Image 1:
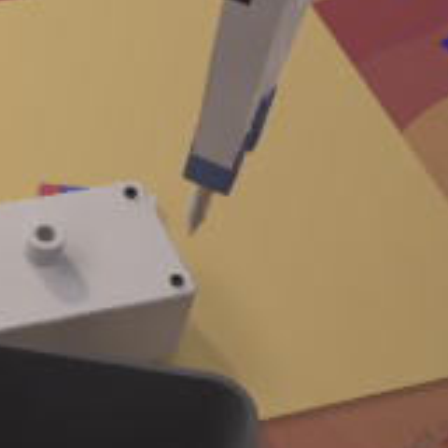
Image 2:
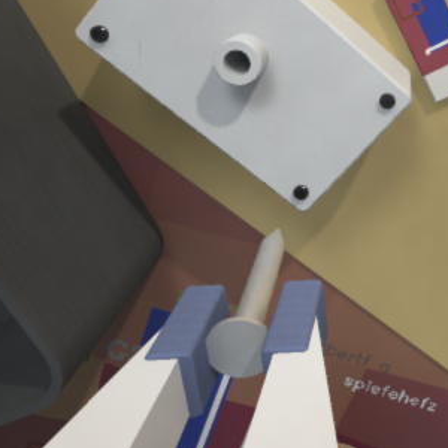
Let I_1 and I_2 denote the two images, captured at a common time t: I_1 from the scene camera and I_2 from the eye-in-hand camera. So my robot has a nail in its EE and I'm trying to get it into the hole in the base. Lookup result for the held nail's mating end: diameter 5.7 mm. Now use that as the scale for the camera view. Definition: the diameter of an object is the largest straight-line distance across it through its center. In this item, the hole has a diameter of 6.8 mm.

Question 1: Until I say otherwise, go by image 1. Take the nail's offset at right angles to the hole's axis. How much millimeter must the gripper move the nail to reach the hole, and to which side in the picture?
41.2 mm to the left

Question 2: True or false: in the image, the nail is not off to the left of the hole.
True

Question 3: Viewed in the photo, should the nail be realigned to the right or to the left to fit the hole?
Left

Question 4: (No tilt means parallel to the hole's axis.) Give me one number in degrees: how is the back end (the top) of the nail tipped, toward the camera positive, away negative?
-3°

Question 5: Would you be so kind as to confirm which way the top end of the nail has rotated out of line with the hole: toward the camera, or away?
Away
